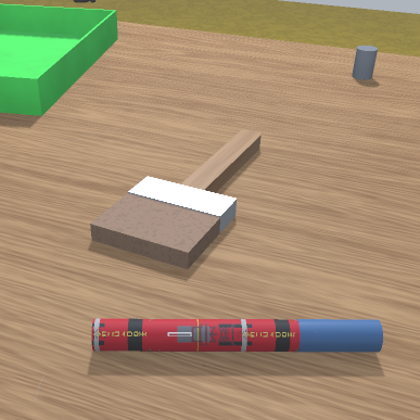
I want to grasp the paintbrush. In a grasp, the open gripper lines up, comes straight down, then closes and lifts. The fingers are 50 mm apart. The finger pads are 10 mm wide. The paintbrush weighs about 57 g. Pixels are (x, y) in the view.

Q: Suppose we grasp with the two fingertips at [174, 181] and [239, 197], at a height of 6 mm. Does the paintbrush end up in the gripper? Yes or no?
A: Yes
